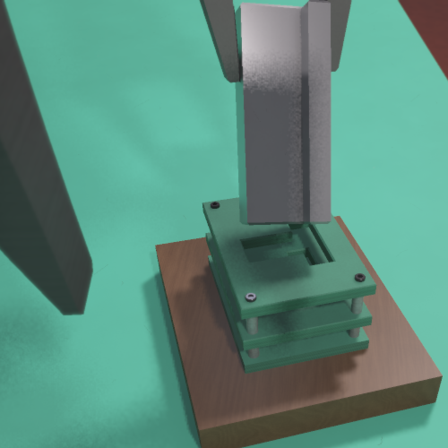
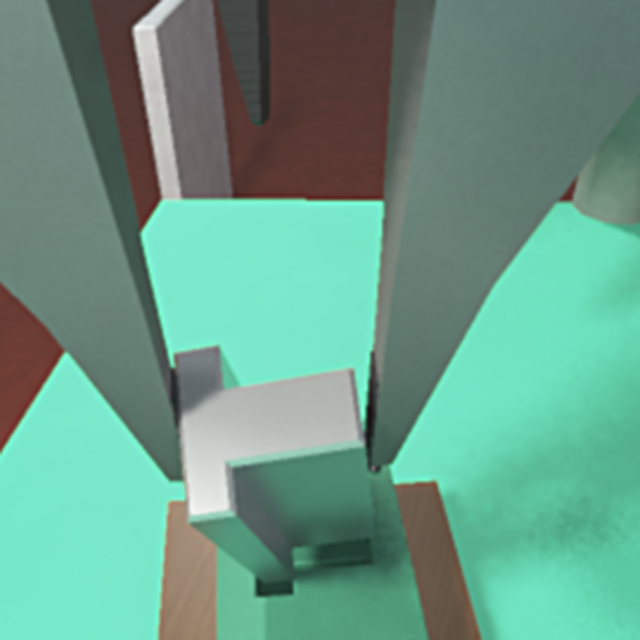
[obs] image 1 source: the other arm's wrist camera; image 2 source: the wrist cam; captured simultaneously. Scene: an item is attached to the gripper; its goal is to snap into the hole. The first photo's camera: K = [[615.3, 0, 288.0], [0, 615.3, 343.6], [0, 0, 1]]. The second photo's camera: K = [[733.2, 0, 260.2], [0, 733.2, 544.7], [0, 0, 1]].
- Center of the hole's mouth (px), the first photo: (283, 244)
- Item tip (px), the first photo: (281, 223)
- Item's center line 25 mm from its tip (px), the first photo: (280, 165)
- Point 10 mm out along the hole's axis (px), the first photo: (283, 225)
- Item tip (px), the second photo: (315, 520)
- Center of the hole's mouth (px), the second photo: (312, 546)
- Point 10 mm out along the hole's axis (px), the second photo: (311, 523)
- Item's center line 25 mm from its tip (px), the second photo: (305, 499)
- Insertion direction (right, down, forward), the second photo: [0.08, 0.66, 0.74]
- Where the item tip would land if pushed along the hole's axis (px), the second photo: (316, 545)
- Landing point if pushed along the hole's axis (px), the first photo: (281, 244)

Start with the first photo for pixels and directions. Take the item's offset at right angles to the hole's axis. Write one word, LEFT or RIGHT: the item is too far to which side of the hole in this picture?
LEFT

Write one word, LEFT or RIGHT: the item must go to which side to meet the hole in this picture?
RIGHT

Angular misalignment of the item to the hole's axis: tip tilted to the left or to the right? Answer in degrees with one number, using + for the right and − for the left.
1

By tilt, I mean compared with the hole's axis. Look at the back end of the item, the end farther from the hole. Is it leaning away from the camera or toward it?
Away

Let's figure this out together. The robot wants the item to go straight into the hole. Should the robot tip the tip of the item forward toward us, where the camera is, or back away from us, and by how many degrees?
Back away from us, 31 degrees.
